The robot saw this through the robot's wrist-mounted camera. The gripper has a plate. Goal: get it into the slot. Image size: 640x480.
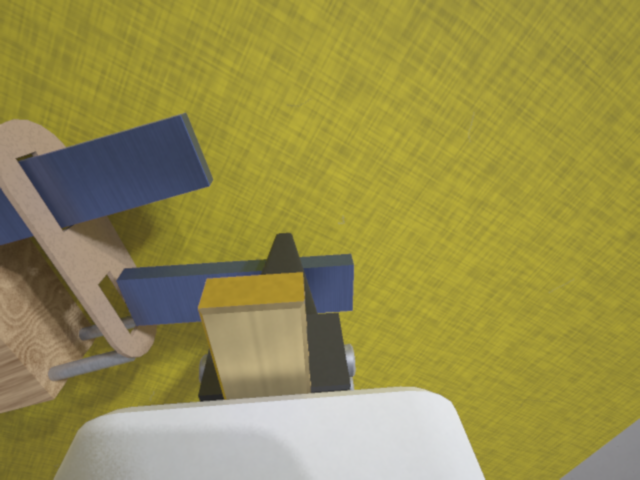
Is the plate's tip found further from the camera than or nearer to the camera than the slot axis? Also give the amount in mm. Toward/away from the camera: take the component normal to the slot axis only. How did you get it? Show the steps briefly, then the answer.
Leading end at [129, 297], slot at [121, 304]
Gap along the axis ≈ 4.4 mm
Pushed straight in, it lands at [117, 301]
Its miss has a component of 2.9 px nearer to the camera
Scale that way ≈ 1.87 px/mm
Offset = 2.9 / 1.87 = 1.6 mm
Answer: nearer, 1.6 mm

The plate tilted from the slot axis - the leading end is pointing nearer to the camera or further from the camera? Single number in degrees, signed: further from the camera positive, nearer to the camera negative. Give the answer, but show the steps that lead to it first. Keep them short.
If it were straight, the plate would be seen about 59° from end-on
It's seen about 64° from end-on
Its back end leans 64 - 59 = 5° further from the camera, so its leading end points nearer to the camera
Answer: -5

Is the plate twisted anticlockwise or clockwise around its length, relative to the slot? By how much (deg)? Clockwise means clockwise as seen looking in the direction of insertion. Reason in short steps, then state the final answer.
Across its leading end, its midline runs from [119, 274] to [138, 319]
Matched to the slot, that would run from [120, 272] to [137, 321]
So it's rolled about 7° anticlockwise
Answer: anticlockwise, 7 deg

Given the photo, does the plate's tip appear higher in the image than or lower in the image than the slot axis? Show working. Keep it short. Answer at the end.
Leading end at [129, 297], slot at [121, 304]
Gap along the axis ≈ 4.4 mm
Pushed straight in, it lands at [117, 301]
Its miss has a component of 4.0 px toward the top of the picture
Scale that way ≈ 2.98 px/mm
Offset = 4.0 / 2.98 = 1.3 mm
Answer: higher

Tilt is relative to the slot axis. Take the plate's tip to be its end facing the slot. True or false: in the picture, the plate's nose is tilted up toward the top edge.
True

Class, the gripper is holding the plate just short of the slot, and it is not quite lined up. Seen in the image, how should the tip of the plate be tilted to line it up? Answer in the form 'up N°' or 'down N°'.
down 11°
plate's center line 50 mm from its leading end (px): [279, 287]
